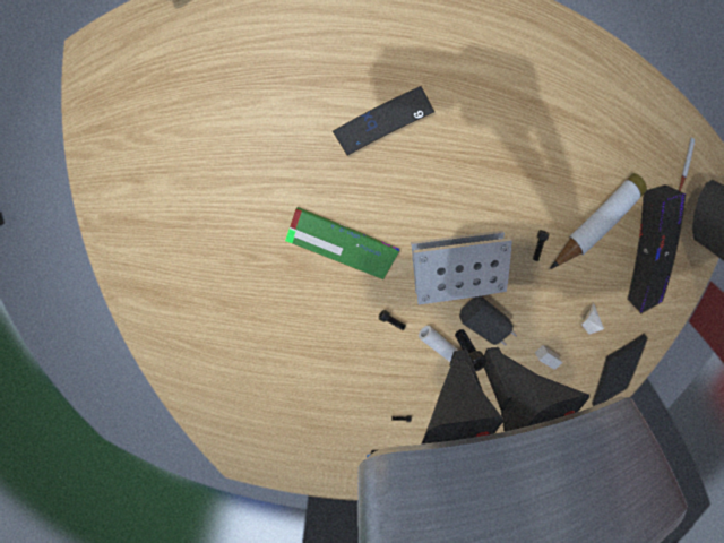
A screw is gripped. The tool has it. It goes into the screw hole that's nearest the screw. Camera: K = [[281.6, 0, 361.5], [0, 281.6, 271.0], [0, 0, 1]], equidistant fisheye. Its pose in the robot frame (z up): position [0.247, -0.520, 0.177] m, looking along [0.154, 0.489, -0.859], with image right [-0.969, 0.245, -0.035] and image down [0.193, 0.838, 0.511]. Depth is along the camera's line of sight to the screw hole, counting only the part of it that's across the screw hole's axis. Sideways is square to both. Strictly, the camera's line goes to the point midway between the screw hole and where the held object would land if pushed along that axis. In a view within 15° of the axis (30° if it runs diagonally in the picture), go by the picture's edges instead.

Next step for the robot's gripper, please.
Tilt the screw's back end 8° to the left, pivoting on its tip. Shift the screw 2.1 mm to the right and 1.0 mm toward the viewer. Then guide it straight in.
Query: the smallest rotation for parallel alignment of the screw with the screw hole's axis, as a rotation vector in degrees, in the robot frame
[-2, 8, 0]
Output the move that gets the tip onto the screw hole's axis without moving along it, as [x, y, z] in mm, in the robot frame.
[-1.8, -1.4, 0.0]
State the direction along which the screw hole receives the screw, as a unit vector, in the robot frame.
[0.00, 0.00, -1.00]
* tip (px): (459, 333)
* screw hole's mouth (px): (441, 271)
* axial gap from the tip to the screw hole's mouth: 58.4 mm
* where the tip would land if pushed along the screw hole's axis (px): (438, 273)
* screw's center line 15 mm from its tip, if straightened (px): (466, 354)
